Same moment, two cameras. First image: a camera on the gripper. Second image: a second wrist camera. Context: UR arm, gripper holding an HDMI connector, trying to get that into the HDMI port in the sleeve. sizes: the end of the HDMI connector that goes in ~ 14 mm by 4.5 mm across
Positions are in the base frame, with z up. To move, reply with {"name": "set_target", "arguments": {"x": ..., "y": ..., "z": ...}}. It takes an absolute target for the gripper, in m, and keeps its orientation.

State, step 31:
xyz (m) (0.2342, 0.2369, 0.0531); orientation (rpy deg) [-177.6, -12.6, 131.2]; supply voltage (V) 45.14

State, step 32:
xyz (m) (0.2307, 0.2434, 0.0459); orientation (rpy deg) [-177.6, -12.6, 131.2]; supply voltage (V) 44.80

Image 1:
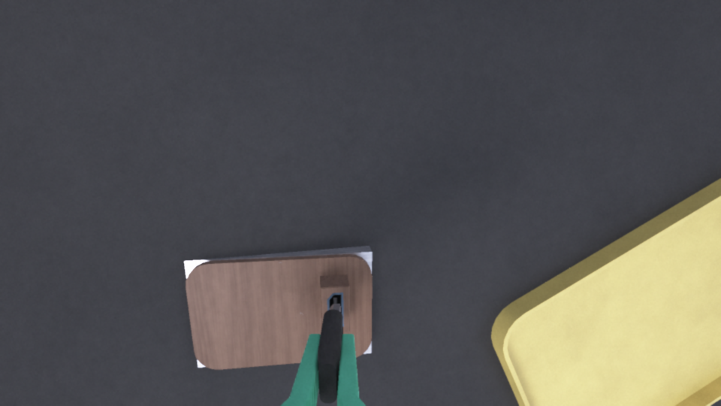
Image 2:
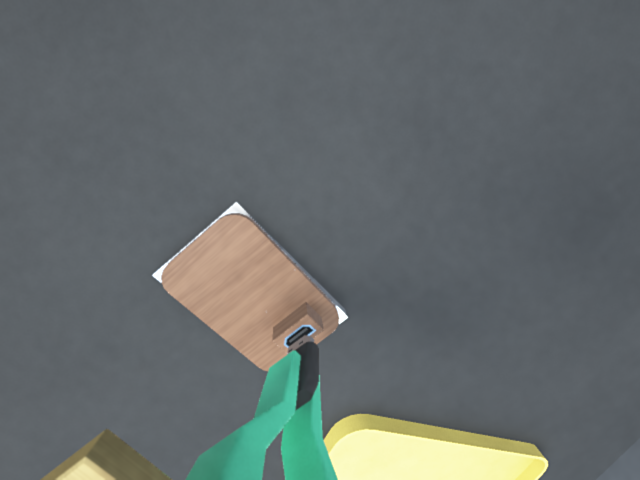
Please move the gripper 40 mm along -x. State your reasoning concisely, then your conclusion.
Now at (0.2307, 0.2434, 0.0459)
Move by (-0.0400, 0.0000, 0.0000)
x: 0.2307 - 0.0400 = 0.1907
y: 0.2434 + 0.0000 = 0.2434
z: 0.0459 + 0.0000 = 0.0459
Answer: {"name": "set_target", "arguments": {"x": 0.1907, "y": 0.2434, "z": 0.0459}}
